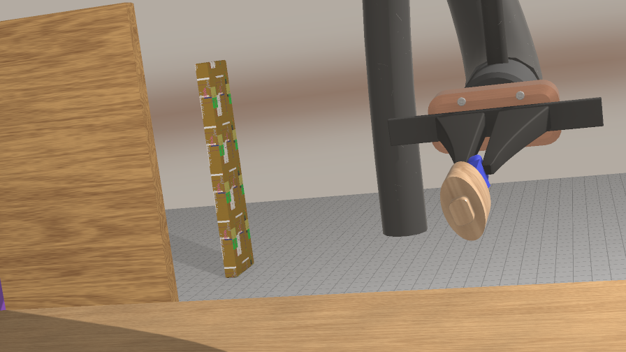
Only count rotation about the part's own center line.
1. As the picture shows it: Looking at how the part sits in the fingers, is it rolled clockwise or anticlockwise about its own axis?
Anticlockwise
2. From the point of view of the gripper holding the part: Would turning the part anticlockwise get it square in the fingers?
Yes
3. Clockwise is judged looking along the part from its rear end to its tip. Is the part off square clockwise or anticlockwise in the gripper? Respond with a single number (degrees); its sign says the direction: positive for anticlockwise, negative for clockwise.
-16
